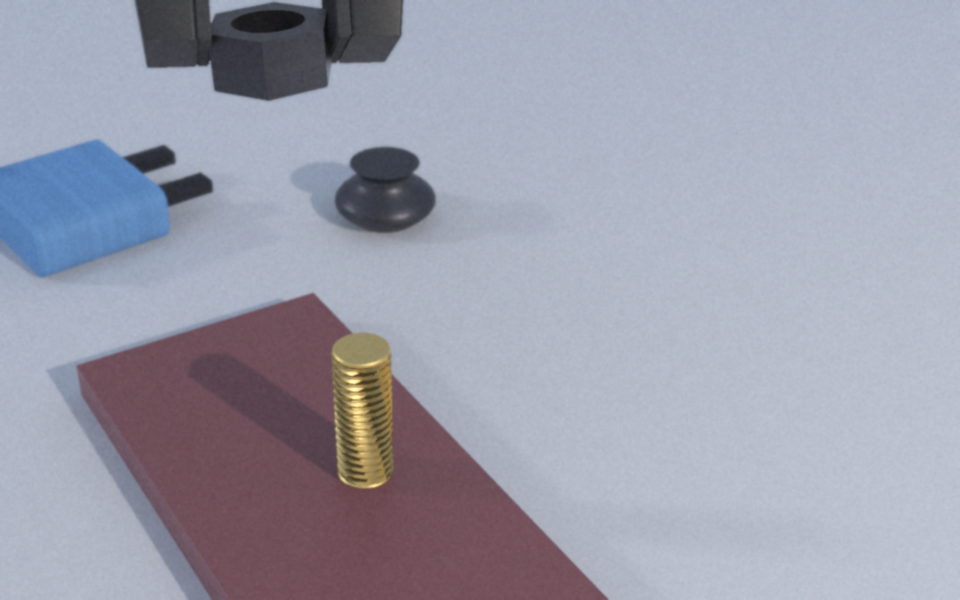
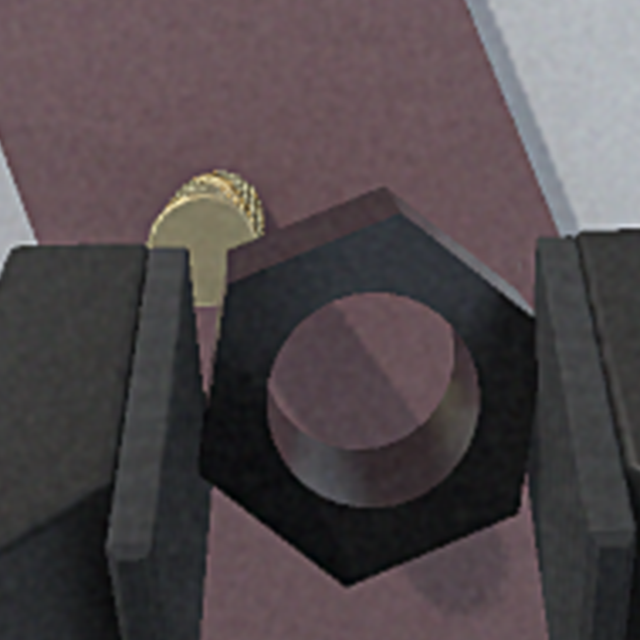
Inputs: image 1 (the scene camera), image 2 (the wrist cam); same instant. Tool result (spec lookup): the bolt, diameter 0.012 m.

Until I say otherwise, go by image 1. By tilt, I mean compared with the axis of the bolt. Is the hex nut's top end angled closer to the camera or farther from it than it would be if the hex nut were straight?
It's angled farther from the camera.
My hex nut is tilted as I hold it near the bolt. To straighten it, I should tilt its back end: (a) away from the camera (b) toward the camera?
b
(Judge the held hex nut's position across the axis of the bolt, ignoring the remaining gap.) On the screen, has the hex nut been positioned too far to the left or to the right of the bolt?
It has been positioned too far to the left.
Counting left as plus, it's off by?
13.5 mm
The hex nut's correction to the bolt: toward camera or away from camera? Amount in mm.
Away from camera, 1.4 mm.
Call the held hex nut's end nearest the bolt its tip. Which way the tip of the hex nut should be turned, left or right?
It should be turned to the left.
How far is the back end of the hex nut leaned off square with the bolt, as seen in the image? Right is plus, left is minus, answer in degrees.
-2.4°
